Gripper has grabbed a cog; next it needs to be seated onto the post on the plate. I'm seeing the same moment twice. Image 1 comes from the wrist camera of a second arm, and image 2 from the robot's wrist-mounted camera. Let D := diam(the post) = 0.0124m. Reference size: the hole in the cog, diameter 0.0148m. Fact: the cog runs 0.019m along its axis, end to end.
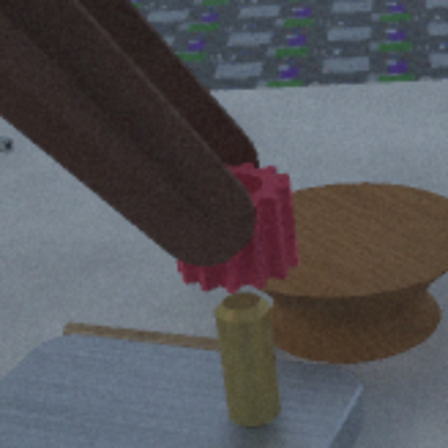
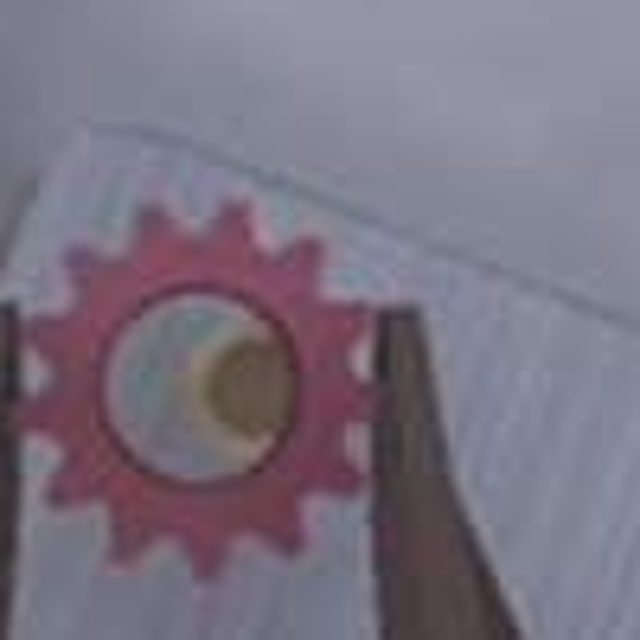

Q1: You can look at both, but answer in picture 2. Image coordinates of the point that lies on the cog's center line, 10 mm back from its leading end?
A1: (199, 386)
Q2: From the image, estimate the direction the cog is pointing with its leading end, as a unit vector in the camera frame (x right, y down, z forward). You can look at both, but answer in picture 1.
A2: [0.07, 0.88, 0.46]
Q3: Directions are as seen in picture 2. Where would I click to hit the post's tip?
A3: (256, 388)
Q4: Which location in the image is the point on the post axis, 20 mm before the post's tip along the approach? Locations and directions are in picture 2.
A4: (267, 387)
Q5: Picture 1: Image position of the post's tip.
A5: (241, 300)
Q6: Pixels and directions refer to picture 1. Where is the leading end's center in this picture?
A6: (239, 264)
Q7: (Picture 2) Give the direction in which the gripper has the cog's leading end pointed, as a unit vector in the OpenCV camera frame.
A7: [0.00, 0.14, 0.99]
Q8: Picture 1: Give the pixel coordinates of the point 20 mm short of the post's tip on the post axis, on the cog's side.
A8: (231, 220)
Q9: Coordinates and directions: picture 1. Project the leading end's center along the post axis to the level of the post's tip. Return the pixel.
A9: (242, 290)
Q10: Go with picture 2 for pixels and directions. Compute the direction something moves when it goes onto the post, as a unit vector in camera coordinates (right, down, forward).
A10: [-0.01, 0.15, 0.99]
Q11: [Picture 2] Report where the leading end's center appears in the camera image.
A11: (198, 386)
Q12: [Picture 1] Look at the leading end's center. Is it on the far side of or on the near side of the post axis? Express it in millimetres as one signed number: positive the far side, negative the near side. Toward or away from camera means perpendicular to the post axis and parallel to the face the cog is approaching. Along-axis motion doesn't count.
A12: 4.9
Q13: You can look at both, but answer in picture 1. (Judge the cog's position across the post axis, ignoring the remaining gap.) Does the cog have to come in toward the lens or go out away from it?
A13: in
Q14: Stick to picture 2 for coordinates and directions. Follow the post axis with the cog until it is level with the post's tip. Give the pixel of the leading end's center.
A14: (197, 386)
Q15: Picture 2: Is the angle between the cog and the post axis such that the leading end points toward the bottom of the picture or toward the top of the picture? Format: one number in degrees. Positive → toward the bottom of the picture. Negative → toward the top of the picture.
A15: -1
